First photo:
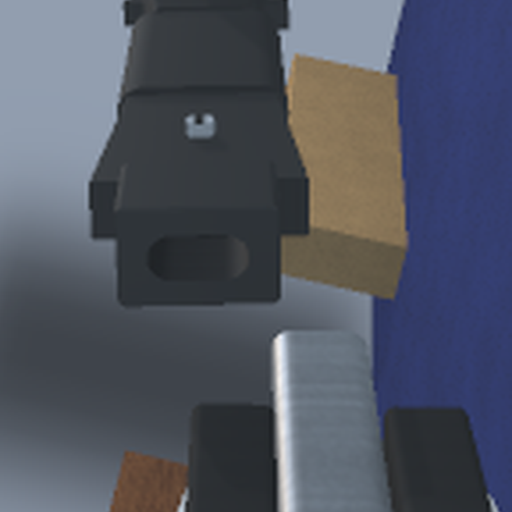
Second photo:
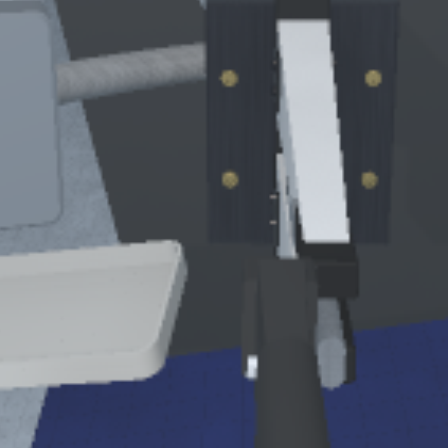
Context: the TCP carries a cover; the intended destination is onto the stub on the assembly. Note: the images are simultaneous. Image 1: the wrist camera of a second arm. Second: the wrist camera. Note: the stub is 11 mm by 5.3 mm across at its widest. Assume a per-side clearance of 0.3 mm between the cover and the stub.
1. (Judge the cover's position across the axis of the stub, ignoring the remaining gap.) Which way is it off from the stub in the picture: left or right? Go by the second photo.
Left
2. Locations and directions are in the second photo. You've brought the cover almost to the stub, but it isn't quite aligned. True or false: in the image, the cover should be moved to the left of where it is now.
False
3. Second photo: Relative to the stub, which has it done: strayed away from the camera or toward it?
toward
